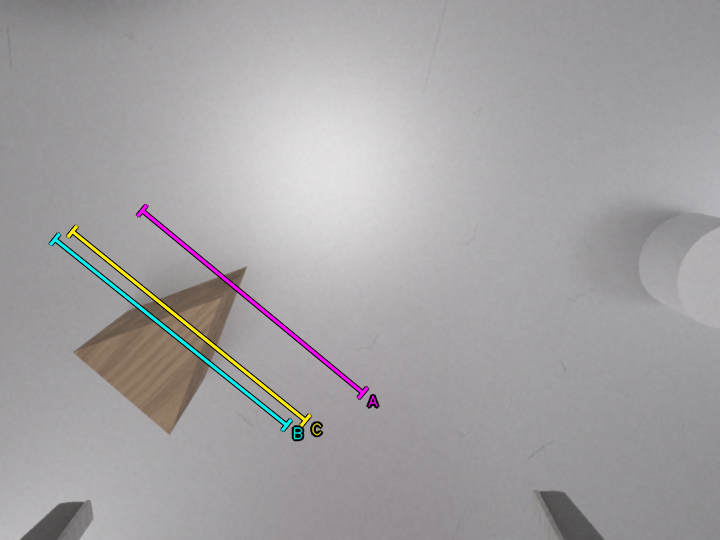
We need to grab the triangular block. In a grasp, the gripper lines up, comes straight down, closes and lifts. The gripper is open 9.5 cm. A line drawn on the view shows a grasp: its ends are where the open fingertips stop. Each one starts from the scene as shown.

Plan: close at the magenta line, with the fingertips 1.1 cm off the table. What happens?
It's held firmly, and lifts cleanly.

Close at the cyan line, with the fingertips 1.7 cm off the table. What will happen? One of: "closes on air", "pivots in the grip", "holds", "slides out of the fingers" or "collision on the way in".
holds
